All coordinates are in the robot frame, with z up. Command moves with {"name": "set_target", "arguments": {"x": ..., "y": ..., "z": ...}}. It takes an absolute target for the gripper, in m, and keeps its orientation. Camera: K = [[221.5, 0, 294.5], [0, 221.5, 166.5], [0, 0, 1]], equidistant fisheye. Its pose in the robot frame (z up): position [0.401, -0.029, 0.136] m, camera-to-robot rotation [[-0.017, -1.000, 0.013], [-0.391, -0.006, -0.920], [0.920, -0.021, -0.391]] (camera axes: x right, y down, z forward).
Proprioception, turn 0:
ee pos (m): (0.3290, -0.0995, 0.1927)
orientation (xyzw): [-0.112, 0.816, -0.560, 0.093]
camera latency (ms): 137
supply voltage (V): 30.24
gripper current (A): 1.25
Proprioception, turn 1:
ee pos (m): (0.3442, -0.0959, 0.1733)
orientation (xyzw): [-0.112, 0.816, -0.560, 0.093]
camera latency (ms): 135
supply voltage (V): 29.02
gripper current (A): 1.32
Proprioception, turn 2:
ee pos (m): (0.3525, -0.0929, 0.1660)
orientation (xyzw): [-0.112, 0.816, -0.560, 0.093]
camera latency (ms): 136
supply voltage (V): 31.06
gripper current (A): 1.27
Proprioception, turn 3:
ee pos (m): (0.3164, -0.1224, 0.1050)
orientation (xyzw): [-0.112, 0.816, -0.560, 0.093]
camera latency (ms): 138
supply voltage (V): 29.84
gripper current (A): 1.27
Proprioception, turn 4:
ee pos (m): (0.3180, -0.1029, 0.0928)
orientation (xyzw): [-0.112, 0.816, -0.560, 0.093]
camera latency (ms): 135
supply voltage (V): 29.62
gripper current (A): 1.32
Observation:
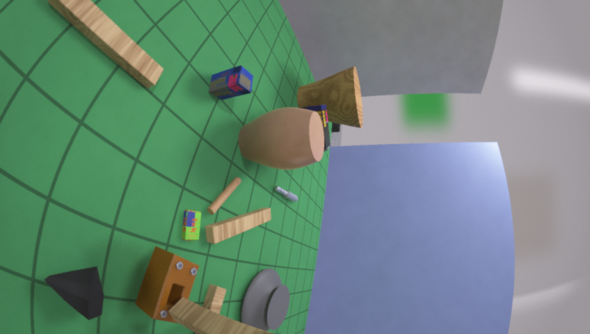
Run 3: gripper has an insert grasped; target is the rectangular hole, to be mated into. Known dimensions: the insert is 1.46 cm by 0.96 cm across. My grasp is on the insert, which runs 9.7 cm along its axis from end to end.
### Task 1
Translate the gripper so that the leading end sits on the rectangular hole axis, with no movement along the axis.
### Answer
{"name": "set_target", "arguments": {"x": 0.3238, "y": -0.1065, "z": 0.0928}}
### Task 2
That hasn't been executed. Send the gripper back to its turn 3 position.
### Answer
{"name": "set_target", "arguments": {"x": 0.3164, "y": -0.1224, "z": 0.1050}}
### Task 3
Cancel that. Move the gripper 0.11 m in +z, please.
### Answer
{"name": "set_target", "arguments": {"x": 0.3180, "y": -0.1029, "z": 0.2028}}
